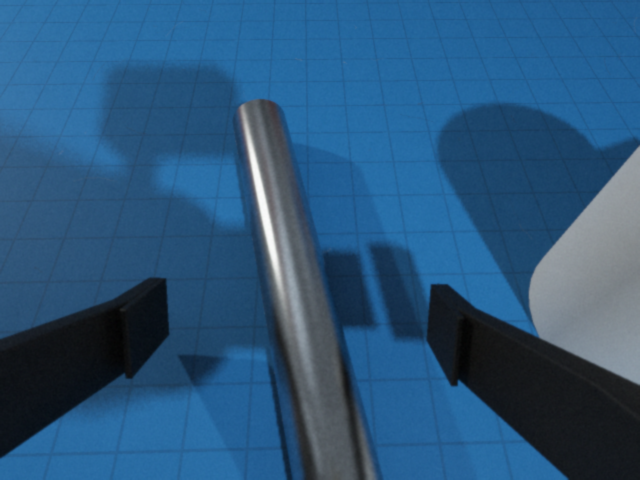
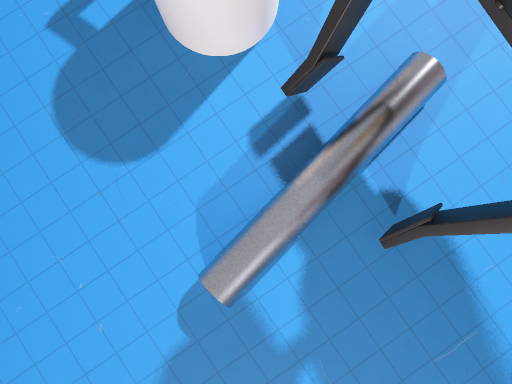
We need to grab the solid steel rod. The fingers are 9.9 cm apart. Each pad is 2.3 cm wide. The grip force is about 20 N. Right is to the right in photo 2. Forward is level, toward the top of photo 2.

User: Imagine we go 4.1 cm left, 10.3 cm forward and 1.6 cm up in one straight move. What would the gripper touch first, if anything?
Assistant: The solid steel rod
